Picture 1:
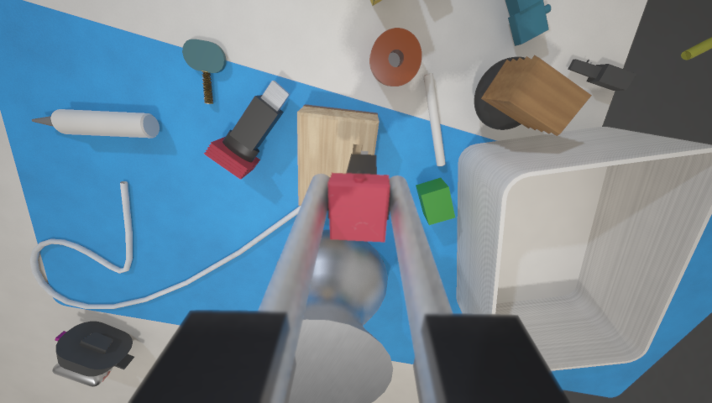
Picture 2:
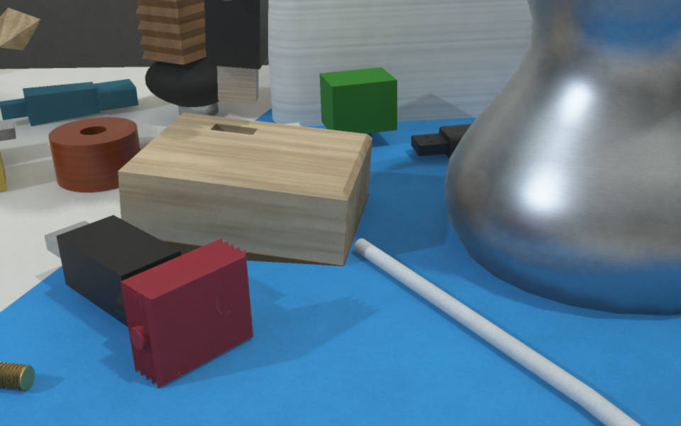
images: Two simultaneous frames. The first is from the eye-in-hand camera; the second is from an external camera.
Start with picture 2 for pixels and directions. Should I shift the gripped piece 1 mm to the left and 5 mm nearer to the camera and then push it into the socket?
Not yet. Swing the gripped piece's tail end 2.5 degrees further from the camera, pivoting on its tip. Turn it 4.7 degrees clockwise, as seen from its tail end. Then make that move, and guide it straight in.

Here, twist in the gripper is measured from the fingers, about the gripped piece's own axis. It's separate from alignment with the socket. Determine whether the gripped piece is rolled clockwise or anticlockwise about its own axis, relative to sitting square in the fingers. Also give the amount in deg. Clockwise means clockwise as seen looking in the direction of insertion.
0.0 degrees
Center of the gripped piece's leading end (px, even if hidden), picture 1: (364,160)
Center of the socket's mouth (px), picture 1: (356,155)
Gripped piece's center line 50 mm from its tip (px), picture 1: (360,195)
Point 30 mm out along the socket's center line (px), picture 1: (355,172)
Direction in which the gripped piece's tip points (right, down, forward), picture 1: [0.04, -0.48, 0.87]
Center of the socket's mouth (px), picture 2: (234,129)
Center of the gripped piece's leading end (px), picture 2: (238,100)
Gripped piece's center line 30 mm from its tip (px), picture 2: (237,11)
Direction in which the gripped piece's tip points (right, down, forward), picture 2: [-0.05, 0.88, 0.47]
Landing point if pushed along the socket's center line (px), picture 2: (238,124)
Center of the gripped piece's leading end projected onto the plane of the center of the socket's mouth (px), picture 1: (364,155)
